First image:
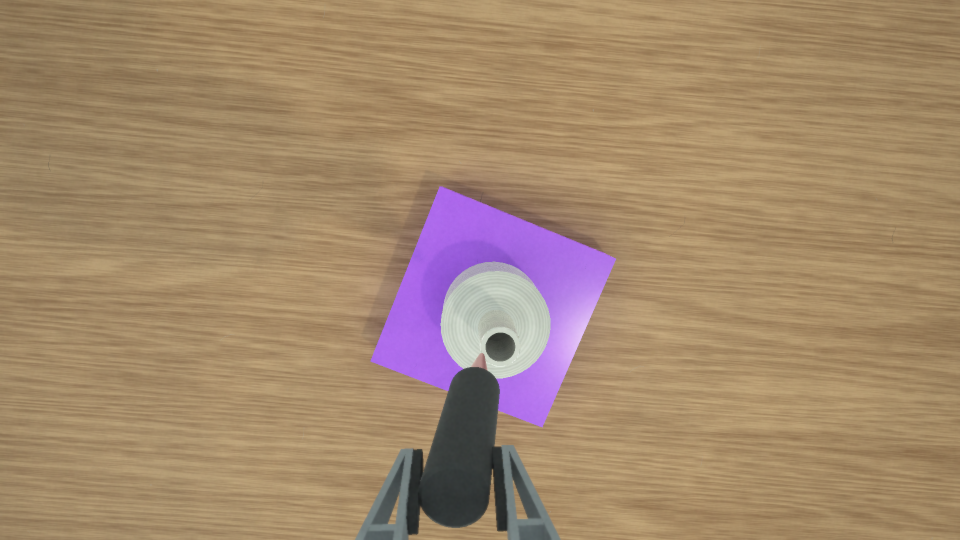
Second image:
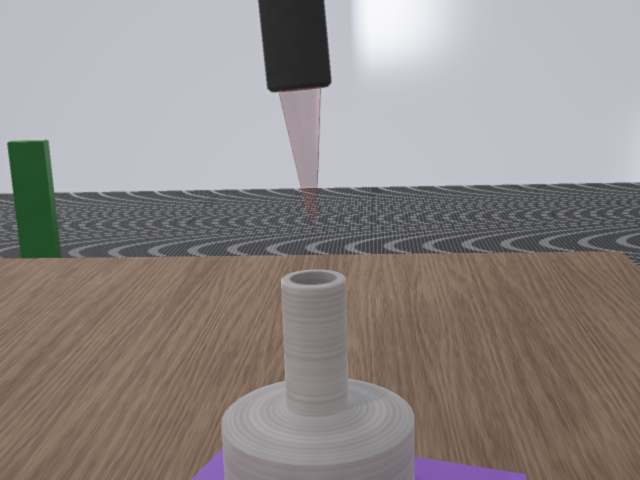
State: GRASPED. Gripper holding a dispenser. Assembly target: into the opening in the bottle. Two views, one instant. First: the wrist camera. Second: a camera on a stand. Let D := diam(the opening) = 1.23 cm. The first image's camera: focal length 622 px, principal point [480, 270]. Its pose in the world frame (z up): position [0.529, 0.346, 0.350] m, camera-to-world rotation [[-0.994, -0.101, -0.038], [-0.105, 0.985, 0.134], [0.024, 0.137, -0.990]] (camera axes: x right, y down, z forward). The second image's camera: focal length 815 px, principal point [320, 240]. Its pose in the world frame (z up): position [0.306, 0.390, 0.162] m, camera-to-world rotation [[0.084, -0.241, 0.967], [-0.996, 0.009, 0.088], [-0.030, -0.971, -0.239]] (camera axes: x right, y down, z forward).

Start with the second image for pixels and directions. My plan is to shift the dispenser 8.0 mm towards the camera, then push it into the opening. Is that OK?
Not yet. Tilt the dispenser's rear end 4 degrees right and 5 degrees towards the camera, pivoting on its tip. Then make that move, and guide it straight in.
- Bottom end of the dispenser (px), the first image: [481, 355]
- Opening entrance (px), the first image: [500, 347]
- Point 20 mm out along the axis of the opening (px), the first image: [503, 360]
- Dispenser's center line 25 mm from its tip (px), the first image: [476, 379]
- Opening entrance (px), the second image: [313, 278]
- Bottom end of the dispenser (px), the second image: [312, 219]
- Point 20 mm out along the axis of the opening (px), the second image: [310, 202]
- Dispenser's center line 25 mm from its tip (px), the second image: [303, 124]
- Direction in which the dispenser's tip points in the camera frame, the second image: [0.09, 0.98, 0.15]
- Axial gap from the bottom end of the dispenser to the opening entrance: 13.7 mm
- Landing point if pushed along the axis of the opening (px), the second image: [314, 269]
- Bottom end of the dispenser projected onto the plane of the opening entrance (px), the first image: [480, 346]
